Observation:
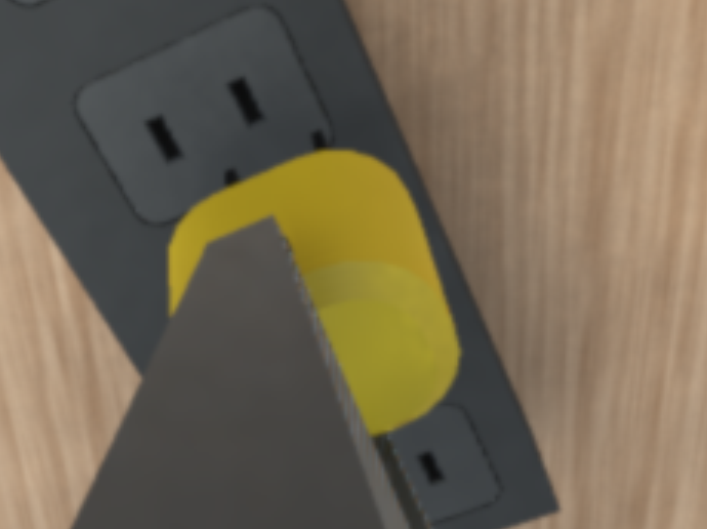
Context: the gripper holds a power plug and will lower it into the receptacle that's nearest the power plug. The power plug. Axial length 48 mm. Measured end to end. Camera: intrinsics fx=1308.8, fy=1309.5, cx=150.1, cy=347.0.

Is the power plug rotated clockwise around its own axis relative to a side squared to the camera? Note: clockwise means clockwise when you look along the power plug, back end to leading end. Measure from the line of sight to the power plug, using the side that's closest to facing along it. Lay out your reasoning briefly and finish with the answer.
Across its leading end, its midline runs from [233, 188] to [329, 146]
Square to the camera, that would run from [229, 177] to [333, 158]
So it's rolled about 15° counterclockwise
Final answer: No
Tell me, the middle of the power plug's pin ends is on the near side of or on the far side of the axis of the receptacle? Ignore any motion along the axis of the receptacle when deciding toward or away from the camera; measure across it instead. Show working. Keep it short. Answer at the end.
Leading end at [281, 167], receptacle at [205, 121]
Gap along the axis ≈ 8.9 mm
Pushed straight in, it lands at [276, 137]
Its miss has a component of 25.3 px to the far side
Scale that way ≈ 6.42 px/mm
Offset = 25.3 / 6.42 = 3.9 mm
Final answer: Far side
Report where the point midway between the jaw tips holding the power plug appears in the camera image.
[303, 339]
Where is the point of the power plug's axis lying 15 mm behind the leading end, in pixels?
[290, 224]
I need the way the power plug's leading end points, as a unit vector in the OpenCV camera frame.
[0.00, -0.59, 0.81]
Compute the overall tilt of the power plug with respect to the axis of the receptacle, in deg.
0
